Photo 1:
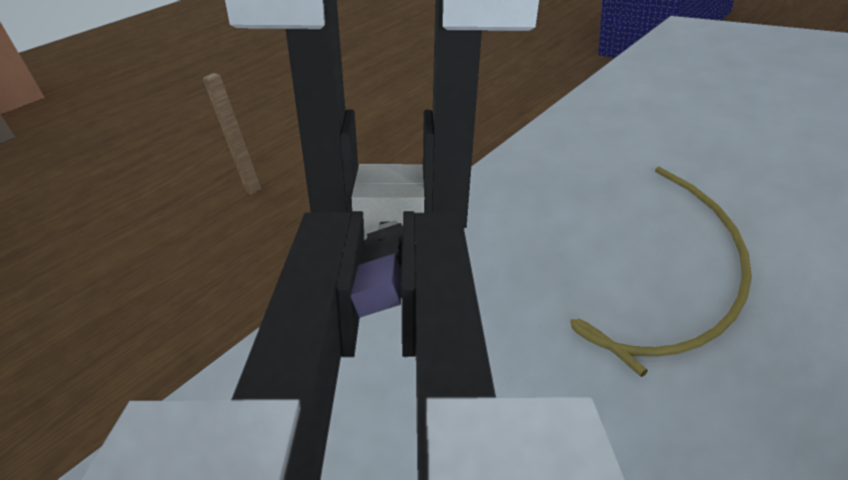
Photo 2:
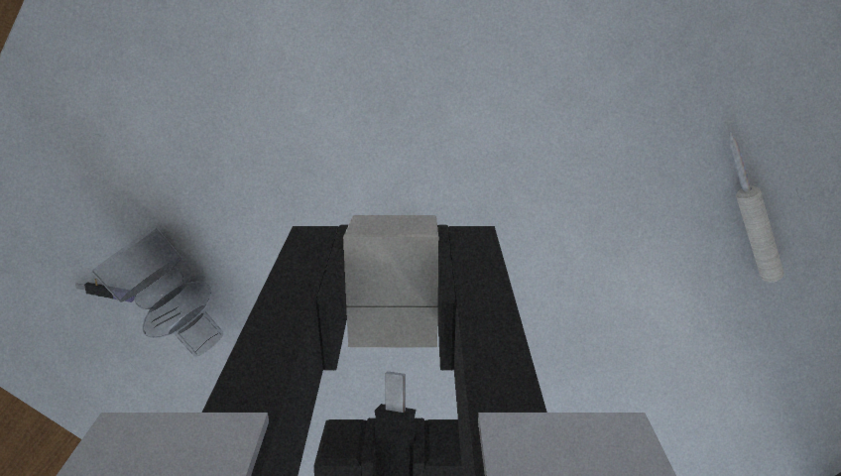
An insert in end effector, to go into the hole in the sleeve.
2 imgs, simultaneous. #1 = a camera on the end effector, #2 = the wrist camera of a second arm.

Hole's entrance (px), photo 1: (388, 225)
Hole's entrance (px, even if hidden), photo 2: (394, 331)
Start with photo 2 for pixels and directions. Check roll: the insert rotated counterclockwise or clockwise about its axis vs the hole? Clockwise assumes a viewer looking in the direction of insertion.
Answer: Counterclockwise
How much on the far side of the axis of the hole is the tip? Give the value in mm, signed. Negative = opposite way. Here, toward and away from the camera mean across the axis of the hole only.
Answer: -4
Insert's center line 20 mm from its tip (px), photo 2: (395, 462)
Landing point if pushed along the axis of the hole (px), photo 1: (389, 210)
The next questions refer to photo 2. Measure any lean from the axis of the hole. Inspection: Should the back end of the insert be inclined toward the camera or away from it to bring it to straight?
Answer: The back end should be inclined 10° away from the camera.
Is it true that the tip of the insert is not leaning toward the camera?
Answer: Yes
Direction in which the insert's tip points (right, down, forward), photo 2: [0.01, -0.99, -0.13]
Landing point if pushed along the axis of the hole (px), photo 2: (394, 340)
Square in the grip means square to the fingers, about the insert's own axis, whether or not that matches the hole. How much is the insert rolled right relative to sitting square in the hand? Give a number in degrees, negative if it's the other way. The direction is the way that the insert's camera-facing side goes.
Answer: -19
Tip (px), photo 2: (395, 373)
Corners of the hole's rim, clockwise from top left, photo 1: (378, 221), (398, 221), (398, 228), (378, 228)
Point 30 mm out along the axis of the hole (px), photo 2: (396, 448)
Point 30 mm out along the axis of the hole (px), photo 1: (383, 291)
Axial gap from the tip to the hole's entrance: 8 mm
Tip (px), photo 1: (388, 225)
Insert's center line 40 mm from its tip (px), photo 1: (376, 293)
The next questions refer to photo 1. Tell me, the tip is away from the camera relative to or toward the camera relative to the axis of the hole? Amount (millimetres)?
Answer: Toward, 4 mm
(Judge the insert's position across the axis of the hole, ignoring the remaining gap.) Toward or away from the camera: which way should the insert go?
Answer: Away from the camera
